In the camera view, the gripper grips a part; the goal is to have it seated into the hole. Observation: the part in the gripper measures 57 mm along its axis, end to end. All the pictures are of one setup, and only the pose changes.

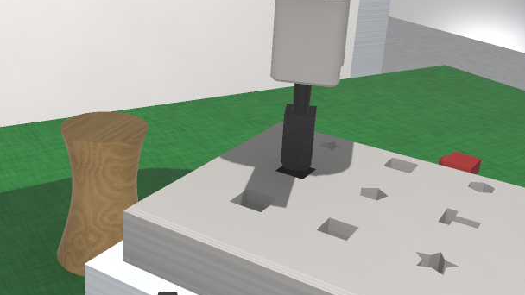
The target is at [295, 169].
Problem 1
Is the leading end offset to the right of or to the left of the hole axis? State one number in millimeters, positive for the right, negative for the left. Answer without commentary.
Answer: 0.0
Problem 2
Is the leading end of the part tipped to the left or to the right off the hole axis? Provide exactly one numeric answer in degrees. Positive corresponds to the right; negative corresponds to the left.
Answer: 1
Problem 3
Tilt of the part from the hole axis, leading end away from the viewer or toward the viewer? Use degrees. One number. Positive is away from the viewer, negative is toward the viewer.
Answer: 2
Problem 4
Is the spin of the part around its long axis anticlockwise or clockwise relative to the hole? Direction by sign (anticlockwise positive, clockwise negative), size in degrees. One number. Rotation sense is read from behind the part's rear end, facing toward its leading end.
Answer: 23
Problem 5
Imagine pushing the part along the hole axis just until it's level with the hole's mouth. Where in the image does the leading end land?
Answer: [295, 170]
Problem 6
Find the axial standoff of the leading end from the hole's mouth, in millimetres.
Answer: 1.6 mm

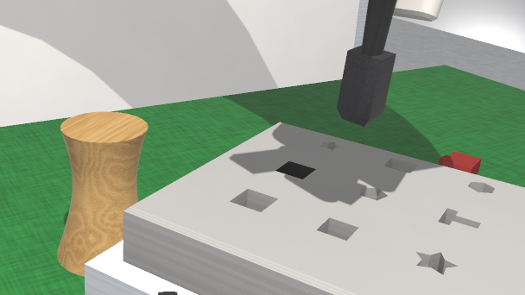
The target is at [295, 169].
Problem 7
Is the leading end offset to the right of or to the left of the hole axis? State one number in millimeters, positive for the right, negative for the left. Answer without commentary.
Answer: 17.0
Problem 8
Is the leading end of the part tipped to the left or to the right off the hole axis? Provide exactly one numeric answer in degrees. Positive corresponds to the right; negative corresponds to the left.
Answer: -4
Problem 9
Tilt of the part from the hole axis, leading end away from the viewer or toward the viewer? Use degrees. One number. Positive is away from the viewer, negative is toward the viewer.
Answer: 2
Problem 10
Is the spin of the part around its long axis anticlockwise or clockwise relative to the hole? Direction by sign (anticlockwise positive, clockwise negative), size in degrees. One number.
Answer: -4
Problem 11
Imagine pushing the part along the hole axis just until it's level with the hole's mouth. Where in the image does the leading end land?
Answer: [346, 211]
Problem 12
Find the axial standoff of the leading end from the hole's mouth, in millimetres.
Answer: 29.0 mm

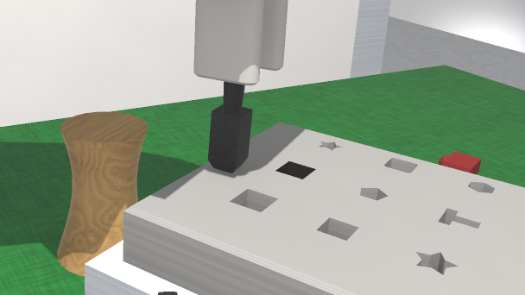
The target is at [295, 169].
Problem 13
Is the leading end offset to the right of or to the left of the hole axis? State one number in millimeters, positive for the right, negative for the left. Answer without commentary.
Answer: -22.6
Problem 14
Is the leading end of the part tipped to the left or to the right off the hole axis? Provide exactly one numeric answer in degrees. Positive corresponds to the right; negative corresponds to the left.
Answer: -1
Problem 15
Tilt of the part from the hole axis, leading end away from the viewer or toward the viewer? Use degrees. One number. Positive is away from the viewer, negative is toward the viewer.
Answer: 1
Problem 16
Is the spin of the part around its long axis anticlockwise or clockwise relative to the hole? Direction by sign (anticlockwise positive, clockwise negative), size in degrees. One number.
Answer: 7
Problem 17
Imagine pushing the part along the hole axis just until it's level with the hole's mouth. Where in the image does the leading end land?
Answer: [227, 171]
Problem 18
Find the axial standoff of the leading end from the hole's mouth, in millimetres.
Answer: 1.6 mm

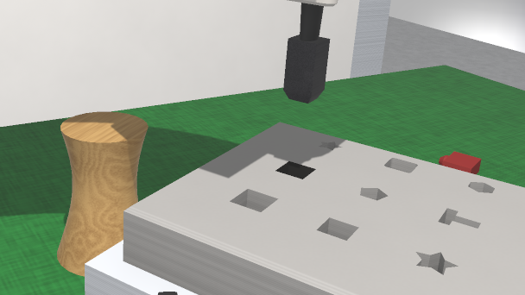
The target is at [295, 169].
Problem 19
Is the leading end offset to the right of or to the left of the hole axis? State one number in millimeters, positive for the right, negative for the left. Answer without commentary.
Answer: 0.0
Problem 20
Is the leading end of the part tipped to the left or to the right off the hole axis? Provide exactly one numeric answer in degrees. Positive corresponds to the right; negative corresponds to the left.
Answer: 0
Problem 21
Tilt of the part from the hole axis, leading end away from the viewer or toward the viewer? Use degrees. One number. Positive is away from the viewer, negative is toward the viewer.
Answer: 0
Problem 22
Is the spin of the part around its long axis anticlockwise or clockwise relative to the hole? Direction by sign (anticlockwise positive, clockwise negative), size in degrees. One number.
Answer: 0
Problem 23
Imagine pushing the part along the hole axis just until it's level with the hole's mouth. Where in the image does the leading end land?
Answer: [295, 169]
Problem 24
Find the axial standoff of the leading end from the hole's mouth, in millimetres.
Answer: 25.2 mm

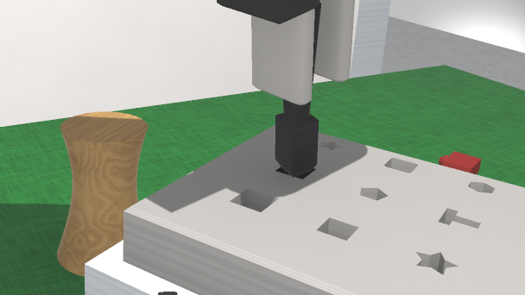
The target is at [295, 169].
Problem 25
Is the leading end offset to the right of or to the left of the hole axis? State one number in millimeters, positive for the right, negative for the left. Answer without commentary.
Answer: 0.0
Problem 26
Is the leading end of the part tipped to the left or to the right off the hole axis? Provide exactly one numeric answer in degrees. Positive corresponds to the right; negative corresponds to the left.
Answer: 4
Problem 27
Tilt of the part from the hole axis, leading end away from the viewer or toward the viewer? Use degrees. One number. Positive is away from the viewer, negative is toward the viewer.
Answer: 11
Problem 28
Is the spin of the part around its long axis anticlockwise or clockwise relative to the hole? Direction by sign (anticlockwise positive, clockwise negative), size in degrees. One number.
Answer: -28
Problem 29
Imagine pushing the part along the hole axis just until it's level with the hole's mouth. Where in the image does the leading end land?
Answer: [295, 172]
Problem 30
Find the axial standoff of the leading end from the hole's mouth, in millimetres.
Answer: 1.1 mm
